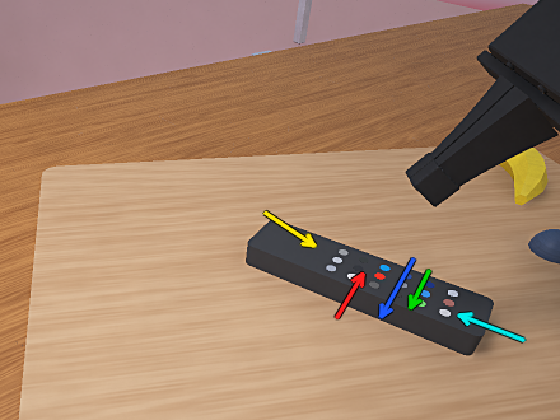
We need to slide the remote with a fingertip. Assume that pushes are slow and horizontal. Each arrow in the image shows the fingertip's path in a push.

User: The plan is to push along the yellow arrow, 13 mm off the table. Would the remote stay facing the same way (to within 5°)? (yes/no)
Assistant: no
